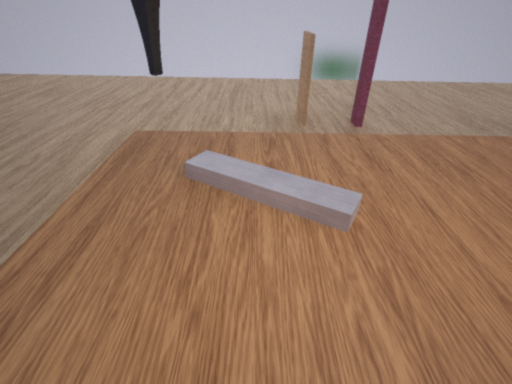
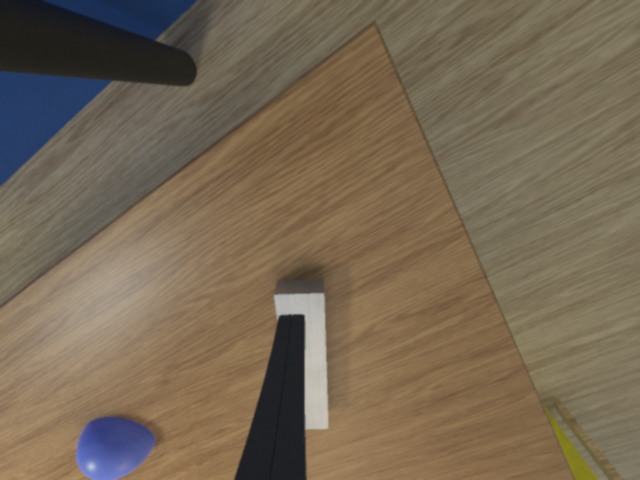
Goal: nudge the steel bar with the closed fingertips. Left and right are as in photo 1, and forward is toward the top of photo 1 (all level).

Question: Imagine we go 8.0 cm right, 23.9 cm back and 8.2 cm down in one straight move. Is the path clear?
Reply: Yes
